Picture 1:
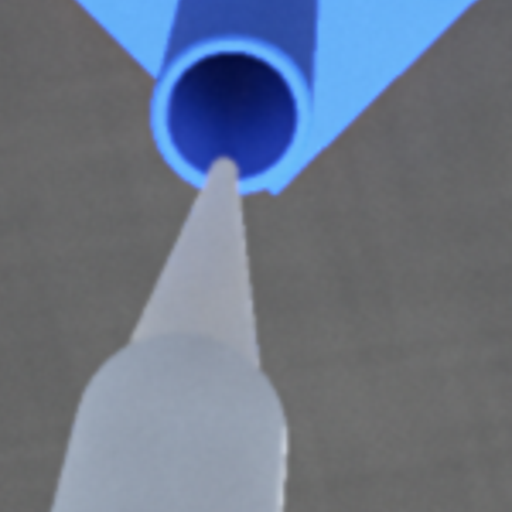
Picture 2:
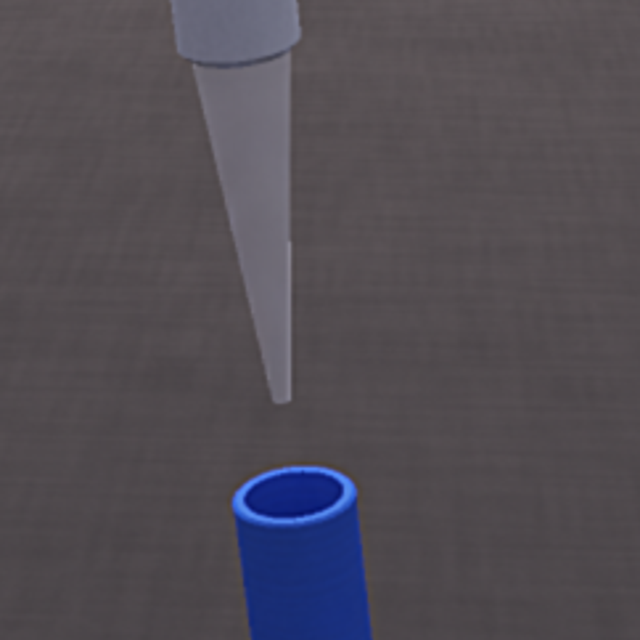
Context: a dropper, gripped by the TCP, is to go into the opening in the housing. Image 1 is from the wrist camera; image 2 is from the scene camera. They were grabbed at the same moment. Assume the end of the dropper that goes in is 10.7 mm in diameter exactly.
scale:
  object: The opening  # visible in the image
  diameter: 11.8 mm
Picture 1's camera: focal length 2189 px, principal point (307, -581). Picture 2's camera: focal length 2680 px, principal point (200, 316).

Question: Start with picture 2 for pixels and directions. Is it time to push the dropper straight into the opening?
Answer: Yes. It's lined up and straight, so slide it straight in.
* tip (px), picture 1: (223, 171)
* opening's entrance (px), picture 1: (231, 115)
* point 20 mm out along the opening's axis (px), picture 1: (217, 208)
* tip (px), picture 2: (281, 399)
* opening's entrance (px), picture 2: (293, 494)
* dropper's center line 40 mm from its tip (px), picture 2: (241, 66)
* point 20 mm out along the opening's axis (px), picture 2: (274, 337)
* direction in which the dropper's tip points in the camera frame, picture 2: [0.12, 0.91, 0.40]
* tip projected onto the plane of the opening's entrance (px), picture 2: (293, 494)
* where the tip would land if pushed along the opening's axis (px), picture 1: (232, 117)
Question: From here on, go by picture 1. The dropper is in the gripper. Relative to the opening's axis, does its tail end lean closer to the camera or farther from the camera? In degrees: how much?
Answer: 0 deg
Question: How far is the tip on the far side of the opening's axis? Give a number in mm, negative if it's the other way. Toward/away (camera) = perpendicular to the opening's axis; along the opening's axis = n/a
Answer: 0
